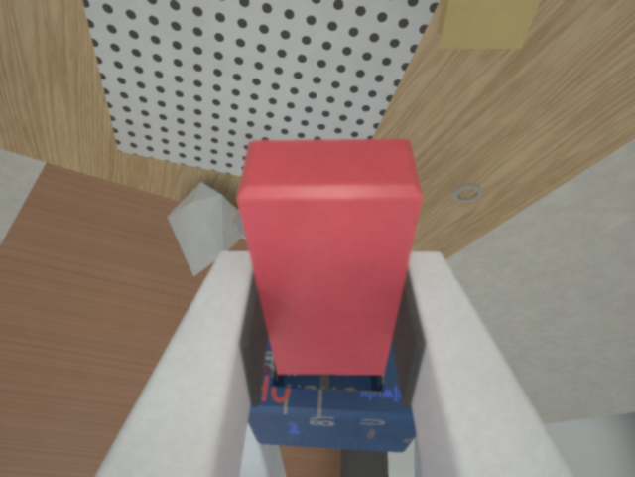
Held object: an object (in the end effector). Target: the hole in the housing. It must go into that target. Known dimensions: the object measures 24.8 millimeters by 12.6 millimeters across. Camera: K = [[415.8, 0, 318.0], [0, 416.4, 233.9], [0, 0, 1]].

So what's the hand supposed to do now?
Tilt the object's rear end 3 degrees toward the viewer, pivoting on its tip. Turn it 2 degrees clockwise, as seen from its rear end. Shift the object 2.4 mm away from the viewer. Then push it straight in.
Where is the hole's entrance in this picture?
(328,357)
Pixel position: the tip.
(330,351)
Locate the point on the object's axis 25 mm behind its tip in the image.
(330,294)
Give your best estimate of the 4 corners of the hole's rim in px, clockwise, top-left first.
(279,327), (380,332), (382,390), (272,384)
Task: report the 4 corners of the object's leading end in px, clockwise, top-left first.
(286,332), (374,332), (377,371), (283,371)
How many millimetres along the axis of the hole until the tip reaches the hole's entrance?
9.6 mm
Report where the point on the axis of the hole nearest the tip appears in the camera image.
(329,342)
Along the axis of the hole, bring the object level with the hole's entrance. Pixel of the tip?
(329,366)
